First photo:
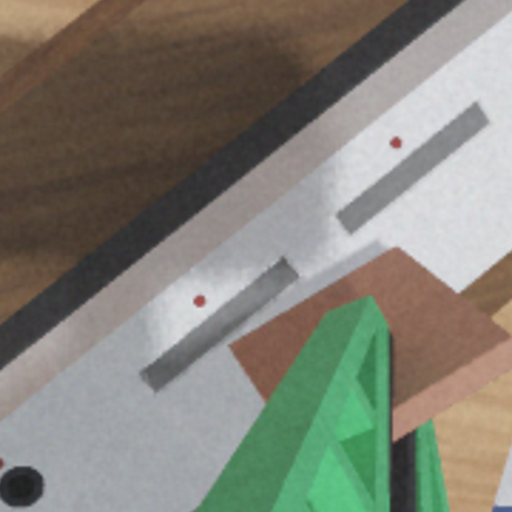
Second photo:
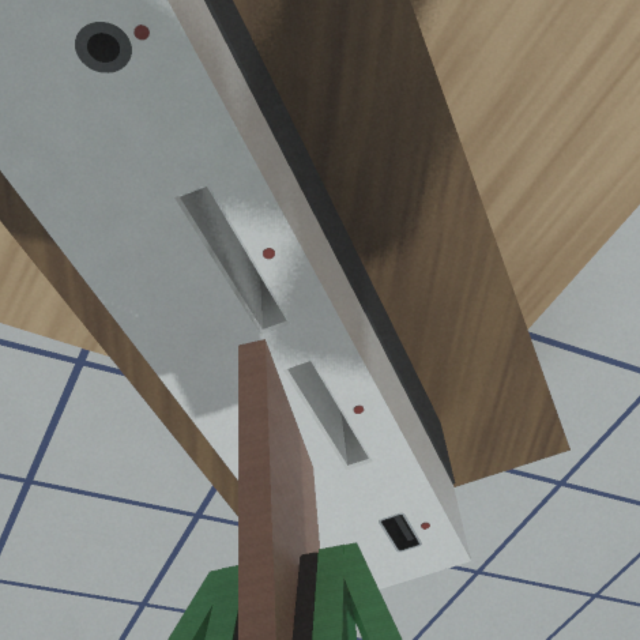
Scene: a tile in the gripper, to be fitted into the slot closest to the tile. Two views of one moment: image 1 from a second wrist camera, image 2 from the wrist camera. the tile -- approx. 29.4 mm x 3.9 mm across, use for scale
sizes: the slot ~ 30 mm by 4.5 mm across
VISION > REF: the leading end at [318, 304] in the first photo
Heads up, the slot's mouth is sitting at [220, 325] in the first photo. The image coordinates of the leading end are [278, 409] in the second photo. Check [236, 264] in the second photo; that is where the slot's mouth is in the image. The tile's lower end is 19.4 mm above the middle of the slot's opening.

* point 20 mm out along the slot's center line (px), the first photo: [249, 366]
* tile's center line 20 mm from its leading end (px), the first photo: [358, 347]
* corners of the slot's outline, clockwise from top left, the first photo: [138, 375], [285, 257], [301, 277], [156, 394]
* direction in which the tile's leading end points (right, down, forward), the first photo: [-0.34, -0.30, 0.89]
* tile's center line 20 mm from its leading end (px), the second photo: [283, 523]
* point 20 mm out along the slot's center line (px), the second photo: [236, 353]
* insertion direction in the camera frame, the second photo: [-0.10, -0.60, 0.80]
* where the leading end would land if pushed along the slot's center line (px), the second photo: [274, 321]
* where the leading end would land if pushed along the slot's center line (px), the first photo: [285, 270]
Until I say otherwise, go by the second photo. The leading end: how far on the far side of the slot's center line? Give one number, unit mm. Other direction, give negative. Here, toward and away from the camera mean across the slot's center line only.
12
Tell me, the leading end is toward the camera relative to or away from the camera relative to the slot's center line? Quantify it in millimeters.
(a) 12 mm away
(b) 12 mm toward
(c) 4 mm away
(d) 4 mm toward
a
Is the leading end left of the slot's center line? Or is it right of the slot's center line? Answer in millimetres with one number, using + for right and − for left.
6
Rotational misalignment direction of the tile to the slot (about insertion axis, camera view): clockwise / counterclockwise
clockwise
